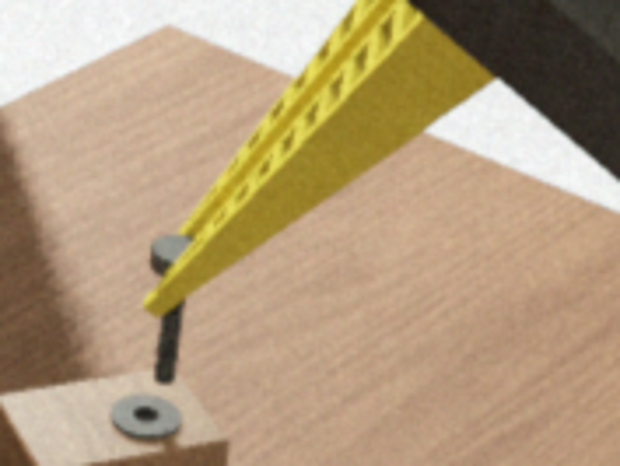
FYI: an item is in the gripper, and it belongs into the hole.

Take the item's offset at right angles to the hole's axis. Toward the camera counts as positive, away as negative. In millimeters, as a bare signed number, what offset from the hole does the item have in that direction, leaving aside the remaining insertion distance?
-4.3
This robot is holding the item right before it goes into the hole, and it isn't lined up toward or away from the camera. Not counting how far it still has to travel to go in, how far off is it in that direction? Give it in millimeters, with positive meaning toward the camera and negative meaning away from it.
-4.3 mm
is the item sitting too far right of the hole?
yes
